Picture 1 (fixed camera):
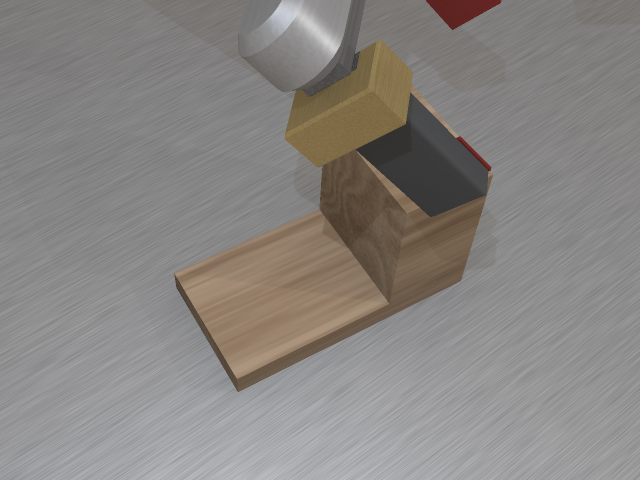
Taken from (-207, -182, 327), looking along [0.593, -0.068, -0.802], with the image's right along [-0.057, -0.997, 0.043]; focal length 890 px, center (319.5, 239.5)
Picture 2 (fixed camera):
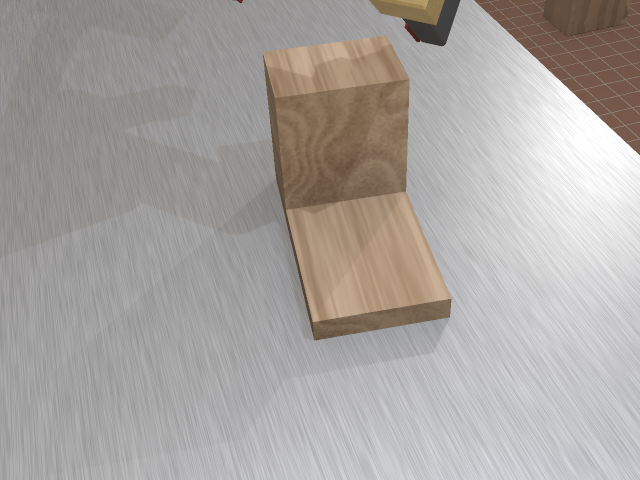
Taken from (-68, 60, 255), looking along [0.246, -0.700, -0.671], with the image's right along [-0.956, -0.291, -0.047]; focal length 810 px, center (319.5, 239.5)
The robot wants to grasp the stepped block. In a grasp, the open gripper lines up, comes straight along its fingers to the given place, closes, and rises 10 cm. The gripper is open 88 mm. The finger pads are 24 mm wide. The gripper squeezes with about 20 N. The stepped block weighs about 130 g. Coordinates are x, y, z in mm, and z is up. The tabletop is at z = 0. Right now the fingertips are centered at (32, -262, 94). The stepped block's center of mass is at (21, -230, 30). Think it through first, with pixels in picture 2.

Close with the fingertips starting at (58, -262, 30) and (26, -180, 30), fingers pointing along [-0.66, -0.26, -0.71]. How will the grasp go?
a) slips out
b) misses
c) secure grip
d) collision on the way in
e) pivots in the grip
Open fingertips: (289, 112) and (299, 226)
Their height above the table: 30 mm
Way in: clear.
The fingers overlap it by 25 mm from their tips.
Width at the pads: 41 mm
Once gripped, the pads press on it head-on.
Weight: about 130 g
Center of mass: (342, 160)
The pads can hold that.
Answer: c
